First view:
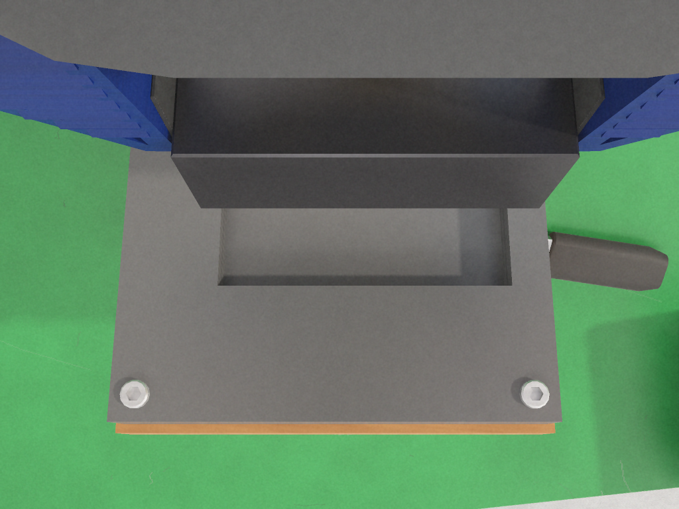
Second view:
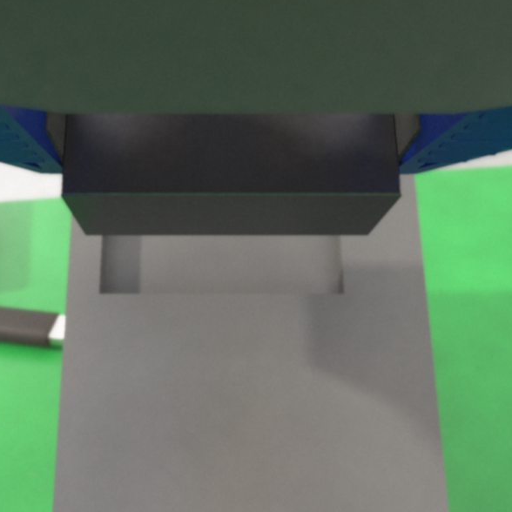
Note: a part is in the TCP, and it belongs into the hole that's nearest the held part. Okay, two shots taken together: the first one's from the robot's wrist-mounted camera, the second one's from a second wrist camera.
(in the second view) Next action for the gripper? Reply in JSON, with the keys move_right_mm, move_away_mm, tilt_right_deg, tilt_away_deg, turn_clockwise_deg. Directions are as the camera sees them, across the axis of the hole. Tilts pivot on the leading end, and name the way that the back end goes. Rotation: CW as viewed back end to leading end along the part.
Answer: {"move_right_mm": -0.2, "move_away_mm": 0.4, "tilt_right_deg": 0, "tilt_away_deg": 0, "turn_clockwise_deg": 0}
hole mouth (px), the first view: [364, 211]
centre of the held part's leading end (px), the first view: [369, 137]
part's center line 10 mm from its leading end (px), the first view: [371, 109]
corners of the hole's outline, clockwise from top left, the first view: [224, 141], [503, 141], [512, 285], [217, 285]
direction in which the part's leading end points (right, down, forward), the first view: [0.00, 0.27, 0.96]
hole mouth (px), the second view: [221, 232]
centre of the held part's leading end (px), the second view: [226, 175]
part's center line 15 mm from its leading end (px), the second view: [228, 141]
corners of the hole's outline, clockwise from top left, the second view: [104, 173], [336, 173], [344, 293], [99, 293]
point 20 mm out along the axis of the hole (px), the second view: [223, 205]
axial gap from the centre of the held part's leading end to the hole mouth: 37.7 mm
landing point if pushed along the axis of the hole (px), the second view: [221, 233]
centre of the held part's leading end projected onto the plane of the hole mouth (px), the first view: [363, 210]
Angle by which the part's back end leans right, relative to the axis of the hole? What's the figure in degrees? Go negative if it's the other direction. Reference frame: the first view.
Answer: 0
